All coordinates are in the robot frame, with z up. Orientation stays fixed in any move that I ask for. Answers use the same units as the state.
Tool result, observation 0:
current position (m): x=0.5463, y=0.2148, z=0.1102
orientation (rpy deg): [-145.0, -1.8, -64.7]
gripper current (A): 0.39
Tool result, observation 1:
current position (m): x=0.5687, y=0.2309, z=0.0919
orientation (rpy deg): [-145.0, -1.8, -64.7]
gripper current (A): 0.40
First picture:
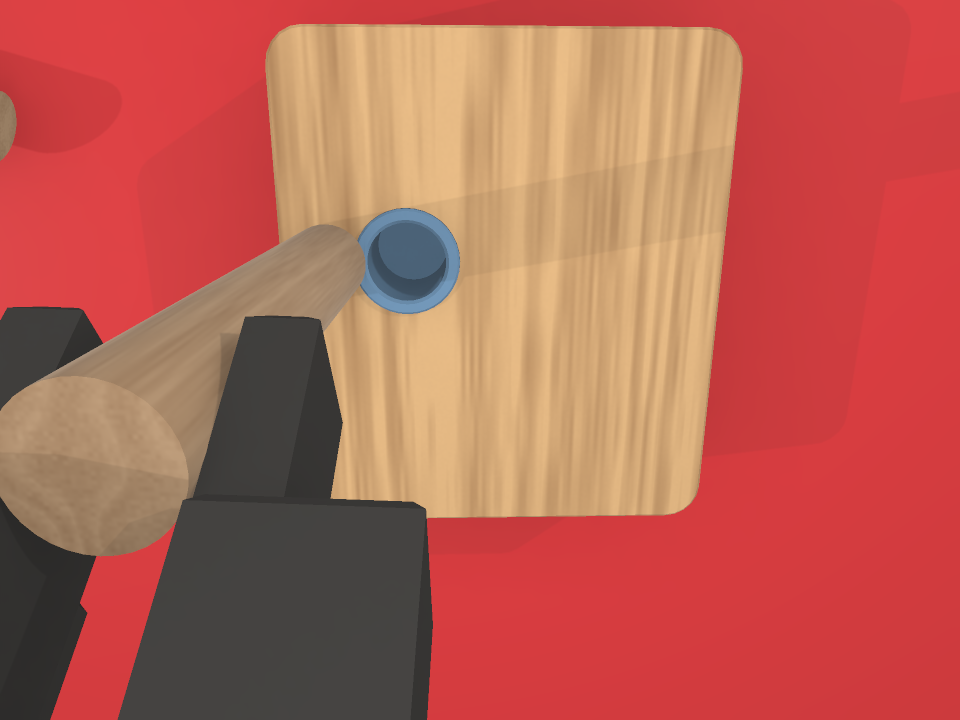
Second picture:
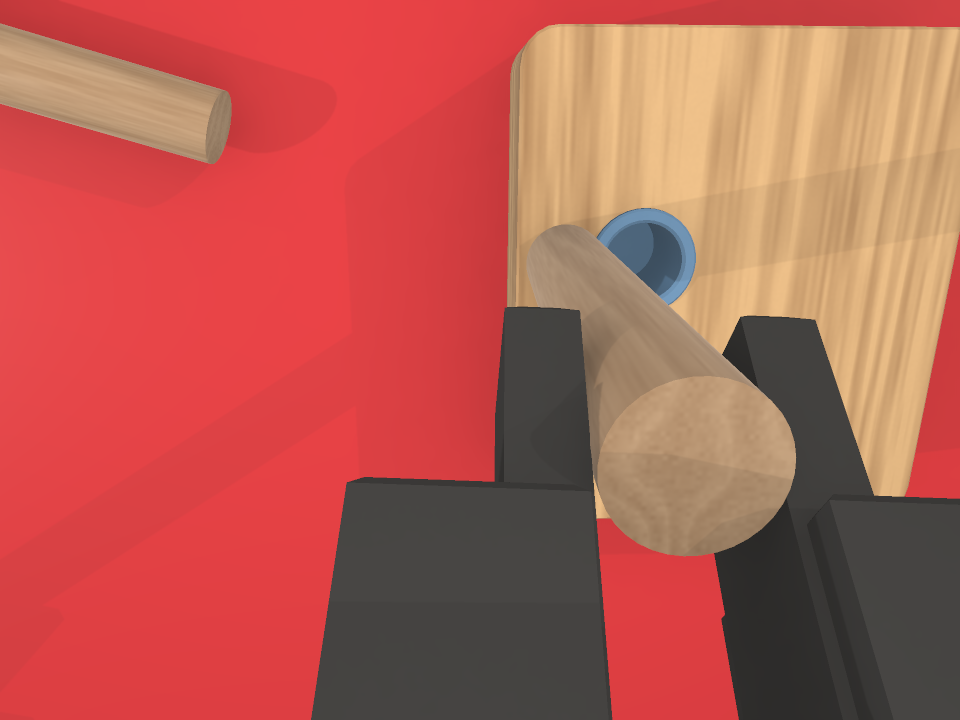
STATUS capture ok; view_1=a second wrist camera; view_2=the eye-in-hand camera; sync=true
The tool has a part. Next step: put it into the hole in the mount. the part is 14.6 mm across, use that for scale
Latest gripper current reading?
0.40 A
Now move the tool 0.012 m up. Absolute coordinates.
x=0.5687, y=0.2309, z=0.1039
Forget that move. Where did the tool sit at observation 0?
x=0.5463, y=0.2148, z=0.1102
